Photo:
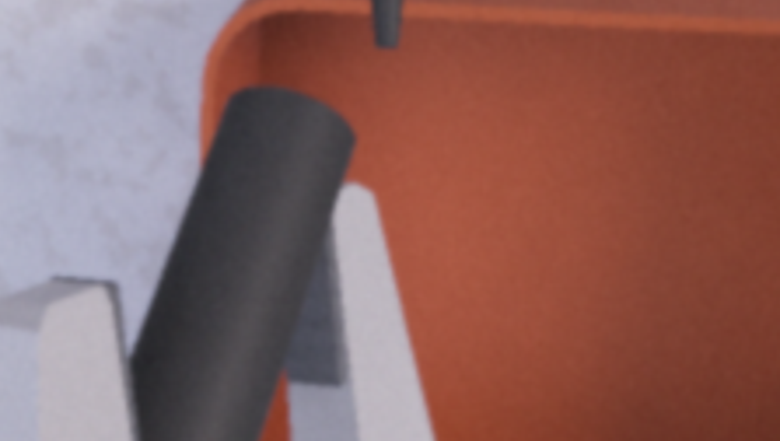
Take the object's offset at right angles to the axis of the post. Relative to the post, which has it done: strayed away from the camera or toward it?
away

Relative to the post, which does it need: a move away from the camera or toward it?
toward

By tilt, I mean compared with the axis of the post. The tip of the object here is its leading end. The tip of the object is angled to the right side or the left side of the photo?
It is angled to the right side.

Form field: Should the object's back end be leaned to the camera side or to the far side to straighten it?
The back end should be leaned 18.5° to the far side.

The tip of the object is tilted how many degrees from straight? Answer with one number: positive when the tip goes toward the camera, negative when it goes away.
-18.5°

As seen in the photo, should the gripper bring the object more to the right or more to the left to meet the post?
It should bring it more to the right.

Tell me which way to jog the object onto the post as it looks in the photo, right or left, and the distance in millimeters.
Right, 7.4 millimeters
